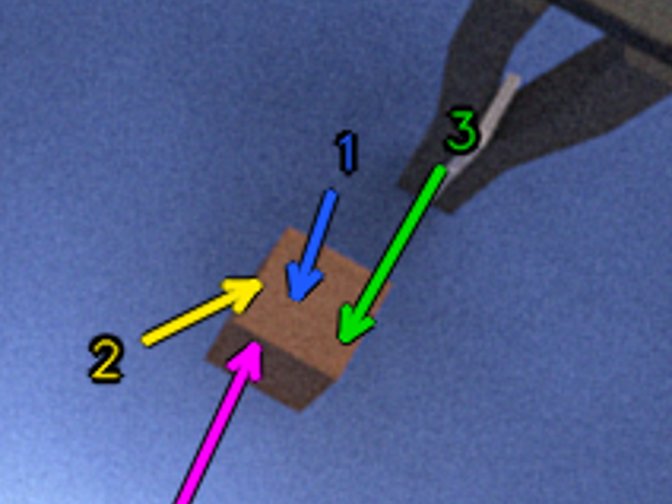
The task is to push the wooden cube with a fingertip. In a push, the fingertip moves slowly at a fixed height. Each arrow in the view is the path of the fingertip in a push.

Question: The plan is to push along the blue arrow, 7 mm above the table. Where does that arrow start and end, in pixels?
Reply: From [331, 194] to [296, 294]

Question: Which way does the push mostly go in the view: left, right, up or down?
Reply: down

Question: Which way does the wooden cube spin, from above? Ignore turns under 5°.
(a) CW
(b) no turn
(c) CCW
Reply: b
